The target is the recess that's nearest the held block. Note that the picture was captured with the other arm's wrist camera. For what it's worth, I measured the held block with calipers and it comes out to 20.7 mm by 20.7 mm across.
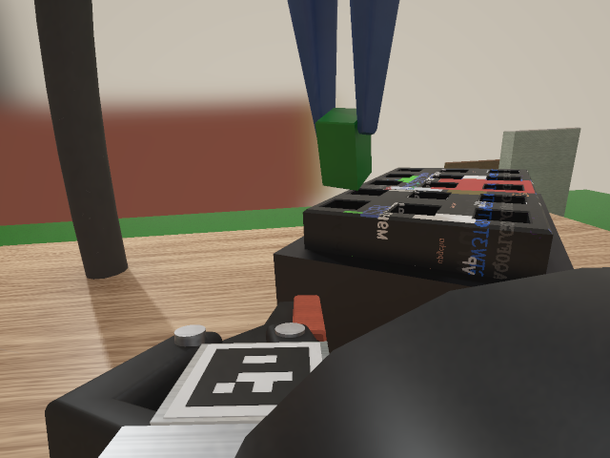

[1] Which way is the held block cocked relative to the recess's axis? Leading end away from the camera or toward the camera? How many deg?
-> 20.4° away
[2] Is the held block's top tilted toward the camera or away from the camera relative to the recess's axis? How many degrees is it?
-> 20.4° toward
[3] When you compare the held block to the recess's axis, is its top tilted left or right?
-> Left
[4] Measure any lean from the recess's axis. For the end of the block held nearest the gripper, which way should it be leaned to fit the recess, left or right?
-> right
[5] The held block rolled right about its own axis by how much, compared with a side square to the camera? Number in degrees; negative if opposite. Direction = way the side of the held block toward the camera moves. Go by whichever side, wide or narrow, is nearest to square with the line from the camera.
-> -25.2
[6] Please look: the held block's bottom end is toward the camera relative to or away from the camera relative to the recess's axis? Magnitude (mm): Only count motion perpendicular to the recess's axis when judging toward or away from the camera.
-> Can't tell exactly from this view: somewhere between 11 mm toward and 1 mm away. A closer look or another angle would help.
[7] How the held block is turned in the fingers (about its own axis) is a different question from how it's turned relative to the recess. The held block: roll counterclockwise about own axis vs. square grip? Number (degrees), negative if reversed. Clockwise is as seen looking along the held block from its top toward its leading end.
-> +18.5
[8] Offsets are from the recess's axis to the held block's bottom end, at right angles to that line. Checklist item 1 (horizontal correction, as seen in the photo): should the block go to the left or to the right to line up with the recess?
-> Left
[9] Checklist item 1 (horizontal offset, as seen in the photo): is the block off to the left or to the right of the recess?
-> Right
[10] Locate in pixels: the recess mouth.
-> [345, 203]
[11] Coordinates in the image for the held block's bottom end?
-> [347, 179]
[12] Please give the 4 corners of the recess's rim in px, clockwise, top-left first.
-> [319, 206], [335, 198], [369, 201], [356, 209]
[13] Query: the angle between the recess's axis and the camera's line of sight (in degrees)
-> 77.5
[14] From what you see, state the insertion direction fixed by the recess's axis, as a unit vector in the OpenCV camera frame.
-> [0.05, 0.95, 0.30]
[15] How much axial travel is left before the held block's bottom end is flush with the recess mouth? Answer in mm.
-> 14 mm
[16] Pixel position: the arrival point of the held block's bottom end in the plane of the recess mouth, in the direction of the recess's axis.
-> [347, 205]
